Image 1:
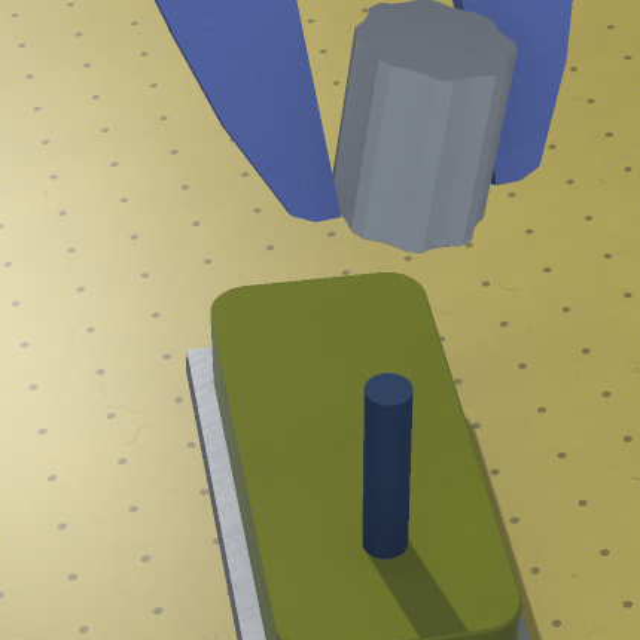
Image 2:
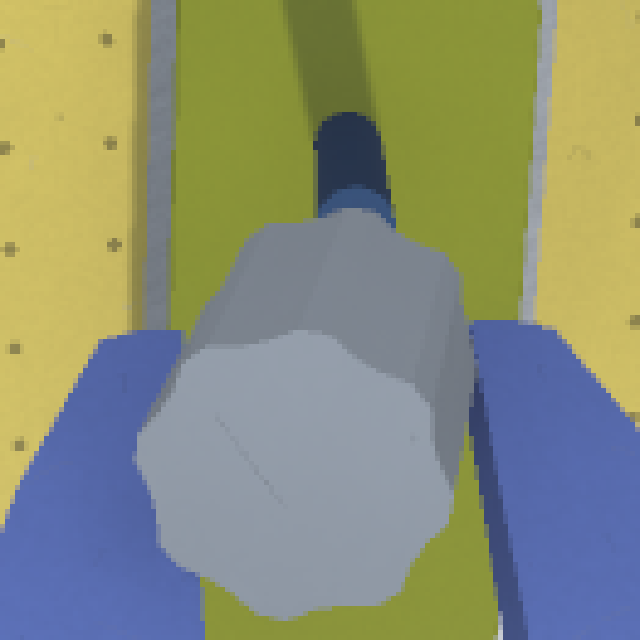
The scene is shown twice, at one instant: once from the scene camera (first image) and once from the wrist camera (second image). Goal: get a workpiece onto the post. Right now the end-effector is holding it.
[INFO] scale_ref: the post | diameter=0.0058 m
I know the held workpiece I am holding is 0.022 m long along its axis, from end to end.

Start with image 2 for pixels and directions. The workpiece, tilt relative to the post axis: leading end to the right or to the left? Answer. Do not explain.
Right
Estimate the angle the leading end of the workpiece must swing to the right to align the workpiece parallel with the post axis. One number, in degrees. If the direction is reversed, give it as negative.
-8.3
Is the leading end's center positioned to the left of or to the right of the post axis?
Left
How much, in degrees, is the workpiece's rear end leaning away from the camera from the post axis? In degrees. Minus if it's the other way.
2.2
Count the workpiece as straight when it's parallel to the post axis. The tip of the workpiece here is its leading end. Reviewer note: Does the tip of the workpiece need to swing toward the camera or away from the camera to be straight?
The tip needs to swing 2.2° away from the camera.
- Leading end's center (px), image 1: (406, 210)
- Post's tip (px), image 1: (388, 389)
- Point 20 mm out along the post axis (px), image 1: (391, 258)
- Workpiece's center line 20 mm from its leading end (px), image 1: (434, 53)
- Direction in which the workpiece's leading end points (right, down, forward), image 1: [-0.21, 0.78, 0.58]
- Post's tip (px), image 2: (355, 224)
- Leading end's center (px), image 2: (341, 335)
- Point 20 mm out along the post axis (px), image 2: (363, 304)
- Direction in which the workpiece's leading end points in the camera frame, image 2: [0.23, -0.31, 0.92]
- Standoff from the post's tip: 26.7 mm
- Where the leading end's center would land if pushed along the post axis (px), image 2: (334, 225)
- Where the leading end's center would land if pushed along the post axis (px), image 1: (401, 387)
